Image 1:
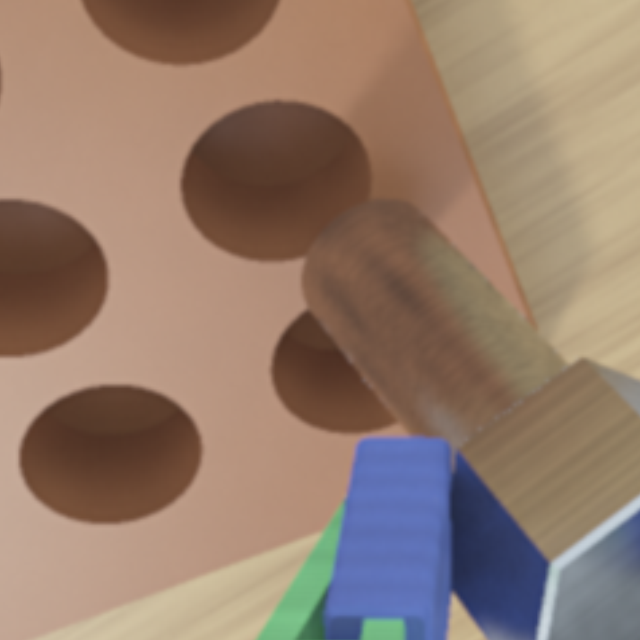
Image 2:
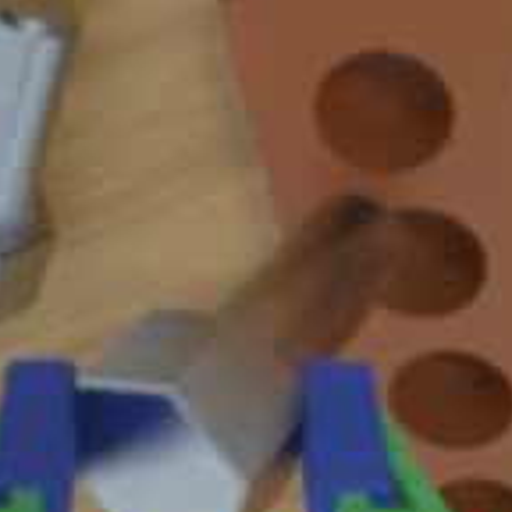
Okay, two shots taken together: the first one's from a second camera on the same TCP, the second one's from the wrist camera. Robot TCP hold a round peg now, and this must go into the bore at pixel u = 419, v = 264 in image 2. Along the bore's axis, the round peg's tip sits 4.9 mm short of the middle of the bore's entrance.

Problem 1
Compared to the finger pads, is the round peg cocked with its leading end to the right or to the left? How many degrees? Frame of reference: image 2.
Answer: Right, 32 degrees
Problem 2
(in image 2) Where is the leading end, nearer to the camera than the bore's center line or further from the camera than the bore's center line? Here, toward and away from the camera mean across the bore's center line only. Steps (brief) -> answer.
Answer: Image 2: leading end at (364, 236), bore at (419, 264)
Image 1: leading end at (363, 256), bore at (277, 183)
Let g be the gap along the axis, d the offset away from image 2's camera, and s the offset to the right in image 2
s ≈ -8.2 mm
In image 2 it looks -2.9 mm out along the axis: 0.57 g + 0.82 d + 0.03 s = -2.9
In image 1 it looks 8.6 mm out along the axis: 0.52 g - 0.85 d - 0.04 s = 8.6
Solving: g = 5.0 mm, d = -6.7 mm
So: Nearer
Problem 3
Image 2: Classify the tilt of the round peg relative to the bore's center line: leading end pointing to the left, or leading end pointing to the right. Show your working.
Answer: Leading end at (364, 236)
50 mm back along its center line: (176, 443)
If it were straight, that would be at (319, 489)
The difference has a component of 150.5 px to the left
At about 9.03 px/mm, that's 150.5 / 9.03 = 16.7 mm
Its tail end leans asin(16.7 / 50) = 20° that way, so its leading end points to the right
So: Right
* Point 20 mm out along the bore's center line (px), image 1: (289, 294)
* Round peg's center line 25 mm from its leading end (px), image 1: (478, 388)
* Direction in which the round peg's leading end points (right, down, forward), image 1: [-0.52, -0.40, 0.75]
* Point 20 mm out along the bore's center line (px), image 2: (410, 349)
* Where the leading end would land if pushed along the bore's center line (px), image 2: (368, 217)
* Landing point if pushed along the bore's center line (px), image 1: (358, 230)
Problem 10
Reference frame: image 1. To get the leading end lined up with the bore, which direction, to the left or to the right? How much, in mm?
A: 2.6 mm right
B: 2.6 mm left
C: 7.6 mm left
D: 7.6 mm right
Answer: C
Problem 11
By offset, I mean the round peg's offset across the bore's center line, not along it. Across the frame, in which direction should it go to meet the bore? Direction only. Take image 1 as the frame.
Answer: left
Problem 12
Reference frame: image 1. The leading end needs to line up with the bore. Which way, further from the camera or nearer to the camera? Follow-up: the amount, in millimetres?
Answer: Nearer, 7.4 mm
